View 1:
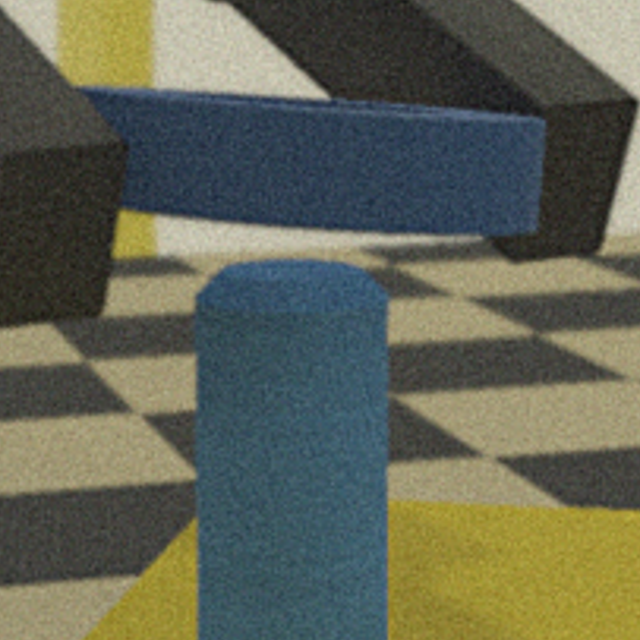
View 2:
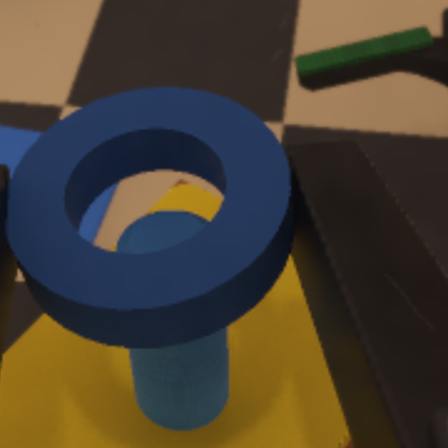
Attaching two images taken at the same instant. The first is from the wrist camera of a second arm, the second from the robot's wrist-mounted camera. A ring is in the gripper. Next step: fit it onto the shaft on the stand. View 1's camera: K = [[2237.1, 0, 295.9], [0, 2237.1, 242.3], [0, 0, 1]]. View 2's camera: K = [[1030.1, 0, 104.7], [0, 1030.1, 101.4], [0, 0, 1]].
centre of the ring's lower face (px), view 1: (302, 211)
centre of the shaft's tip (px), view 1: (291, 269)
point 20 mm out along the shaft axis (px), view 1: (290, 5)
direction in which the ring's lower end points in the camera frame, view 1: [-0.07, 0.99, 0.09]
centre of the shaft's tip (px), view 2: (169, 241)
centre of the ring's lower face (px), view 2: (154, 229)
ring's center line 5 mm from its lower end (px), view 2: (148, 204)
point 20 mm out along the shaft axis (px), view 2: (159, 135)
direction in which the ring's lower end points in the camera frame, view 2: [0.19, 0.71, 0.68]
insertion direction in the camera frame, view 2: [0.10, 0.73, 0.68]
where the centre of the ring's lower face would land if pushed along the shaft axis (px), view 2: (156, 249)
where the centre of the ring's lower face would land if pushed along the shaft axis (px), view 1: (302, 265)

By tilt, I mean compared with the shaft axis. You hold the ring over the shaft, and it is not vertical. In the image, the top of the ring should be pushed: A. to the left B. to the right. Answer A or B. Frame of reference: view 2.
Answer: B

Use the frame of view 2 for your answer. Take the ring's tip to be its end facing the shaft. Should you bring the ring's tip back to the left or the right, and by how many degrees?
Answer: The left, 5.5°

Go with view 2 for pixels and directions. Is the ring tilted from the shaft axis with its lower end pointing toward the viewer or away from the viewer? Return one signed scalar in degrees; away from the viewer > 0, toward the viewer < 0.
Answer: +0.7

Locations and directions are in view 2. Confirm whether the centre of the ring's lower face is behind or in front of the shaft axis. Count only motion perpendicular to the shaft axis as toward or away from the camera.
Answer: in front

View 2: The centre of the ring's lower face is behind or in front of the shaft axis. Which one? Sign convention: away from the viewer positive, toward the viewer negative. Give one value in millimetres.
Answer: -1.2

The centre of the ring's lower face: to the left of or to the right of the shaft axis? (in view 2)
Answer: left

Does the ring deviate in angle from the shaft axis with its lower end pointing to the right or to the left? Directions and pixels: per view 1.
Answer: left

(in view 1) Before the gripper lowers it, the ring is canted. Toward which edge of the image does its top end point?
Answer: Right

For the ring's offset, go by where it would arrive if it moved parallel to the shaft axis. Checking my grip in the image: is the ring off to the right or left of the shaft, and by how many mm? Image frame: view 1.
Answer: Right, 0.9 mm

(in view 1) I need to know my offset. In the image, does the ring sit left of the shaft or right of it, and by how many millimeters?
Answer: Right of it, 0.9 mm
